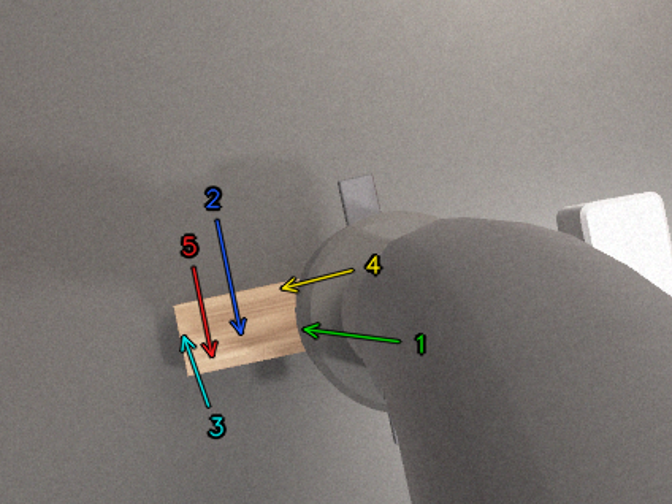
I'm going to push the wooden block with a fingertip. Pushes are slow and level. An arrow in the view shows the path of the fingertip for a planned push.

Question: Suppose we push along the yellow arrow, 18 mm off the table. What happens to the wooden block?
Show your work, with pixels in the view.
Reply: The push goes from (352, 270) to (283, 288).
In the view, it goes mostly left.
The center of mass is at (253, 324).
The push's line passes above the center of mass.
Pushing left, above the center of mass, turns it counterclockwise.
Answer: It slides, and turns counterclockwise by about 5° (seen from above).
